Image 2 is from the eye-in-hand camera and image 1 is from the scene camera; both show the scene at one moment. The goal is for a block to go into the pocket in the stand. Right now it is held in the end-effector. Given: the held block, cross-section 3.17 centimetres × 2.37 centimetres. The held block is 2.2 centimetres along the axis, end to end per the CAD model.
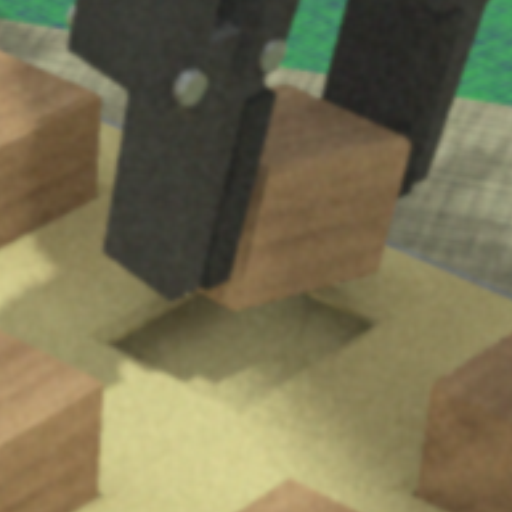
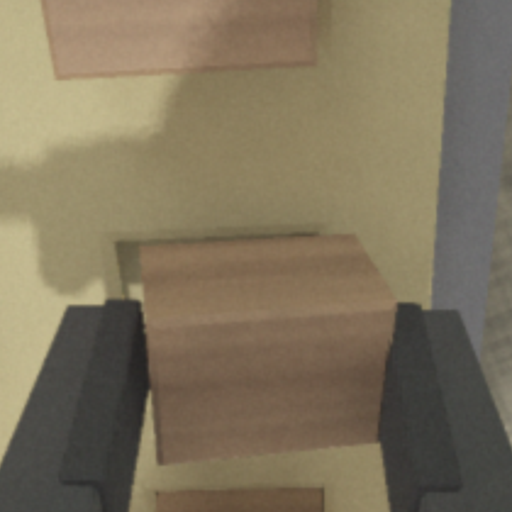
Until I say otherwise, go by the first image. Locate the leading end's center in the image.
[246, 263]

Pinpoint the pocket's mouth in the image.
[243, 327]

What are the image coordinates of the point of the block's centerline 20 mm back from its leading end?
[275, 136]

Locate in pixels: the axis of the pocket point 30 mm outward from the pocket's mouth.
[259, 144]

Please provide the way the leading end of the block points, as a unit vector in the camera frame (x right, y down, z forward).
[-0.15, 0.89, 0.43]

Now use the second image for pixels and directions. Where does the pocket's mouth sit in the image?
[221, 307]

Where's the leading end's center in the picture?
[247, 306]

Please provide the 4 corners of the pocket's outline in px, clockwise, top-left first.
[112, 243], [320, 234], [322, 366], [133, 372]

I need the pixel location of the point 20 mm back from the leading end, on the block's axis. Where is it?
[270, 381]

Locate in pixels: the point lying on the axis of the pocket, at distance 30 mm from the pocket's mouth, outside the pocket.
[207, 419]

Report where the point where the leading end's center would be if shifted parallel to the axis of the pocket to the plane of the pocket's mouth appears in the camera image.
[249, 285]

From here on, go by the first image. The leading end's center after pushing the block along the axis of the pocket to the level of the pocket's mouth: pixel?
[242, 304]

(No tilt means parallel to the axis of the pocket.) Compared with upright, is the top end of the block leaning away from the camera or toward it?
away

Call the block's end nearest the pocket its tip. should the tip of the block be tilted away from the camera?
yes

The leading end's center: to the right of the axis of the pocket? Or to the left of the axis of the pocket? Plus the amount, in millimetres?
0 mm

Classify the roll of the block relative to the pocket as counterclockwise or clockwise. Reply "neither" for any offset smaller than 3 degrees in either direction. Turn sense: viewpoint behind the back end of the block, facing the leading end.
clockwise

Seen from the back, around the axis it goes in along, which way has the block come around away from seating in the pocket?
Clockwise

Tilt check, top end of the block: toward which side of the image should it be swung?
Left

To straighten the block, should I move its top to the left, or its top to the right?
Top to the left

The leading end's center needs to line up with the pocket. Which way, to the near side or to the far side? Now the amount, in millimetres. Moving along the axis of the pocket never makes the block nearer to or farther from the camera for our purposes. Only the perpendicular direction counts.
near side, 6 mm

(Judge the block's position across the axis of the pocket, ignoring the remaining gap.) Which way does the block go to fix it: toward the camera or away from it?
Toward the camera, 6 mm.

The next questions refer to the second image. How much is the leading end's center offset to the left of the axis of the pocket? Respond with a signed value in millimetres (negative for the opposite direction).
-4

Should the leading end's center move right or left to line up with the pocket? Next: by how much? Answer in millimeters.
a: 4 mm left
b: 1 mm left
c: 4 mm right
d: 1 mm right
a
